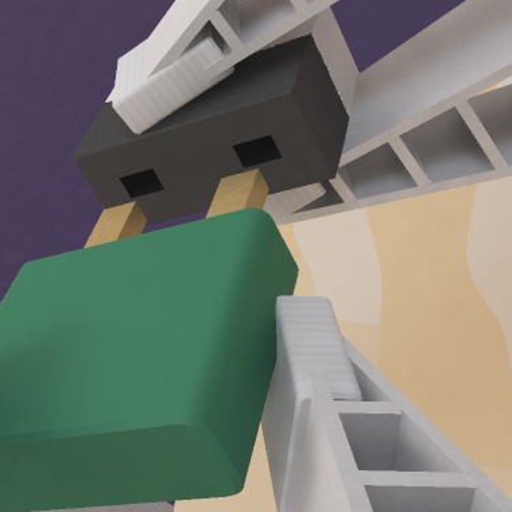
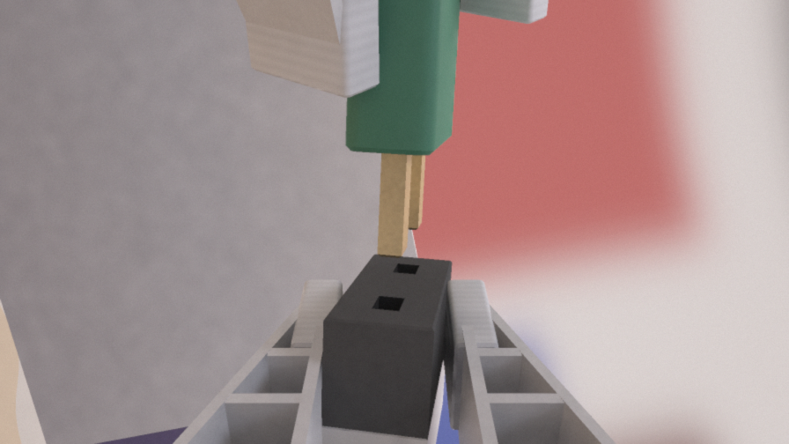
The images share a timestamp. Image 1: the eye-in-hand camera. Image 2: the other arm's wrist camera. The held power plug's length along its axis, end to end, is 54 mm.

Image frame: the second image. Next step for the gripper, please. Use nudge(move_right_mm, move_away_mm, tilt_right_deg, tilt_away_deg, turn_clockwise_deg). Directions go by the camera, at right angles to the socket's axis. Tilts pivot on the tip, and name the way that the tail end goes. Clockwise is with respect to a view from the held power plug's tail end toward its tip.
nudge(-0.2, 0.1, 0, 0, 0)
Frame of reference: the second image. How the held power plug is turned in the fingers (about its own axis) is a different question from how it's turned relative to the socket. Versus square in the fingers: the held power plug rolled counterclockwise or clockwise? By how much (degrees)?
counterclockwise, 32°
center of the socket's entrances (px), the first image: (197, 168)
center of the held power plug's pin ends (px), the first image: (183, 198)
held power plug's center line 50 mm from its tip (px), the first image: (77, 445)
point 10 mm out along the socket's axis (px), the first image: (181, 204)
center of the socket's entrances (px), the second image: (398, 284)
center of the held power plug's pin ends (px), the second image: (401, 238)
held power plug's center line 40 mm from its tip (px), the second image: (413, 8)
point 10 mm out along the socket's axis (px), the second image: (401, 231)
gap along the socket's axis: 8.7 mm
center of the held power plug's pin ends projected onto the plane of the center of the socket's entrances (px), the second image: (399, 284)
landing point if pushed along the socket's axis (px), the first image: (197, 166)
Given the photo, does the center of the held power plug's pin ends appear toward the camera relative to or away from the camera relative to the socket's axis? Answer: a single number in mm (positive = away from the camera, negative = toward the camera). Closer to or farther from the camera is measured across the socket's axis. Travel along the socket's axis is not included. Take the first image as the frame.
-0.2
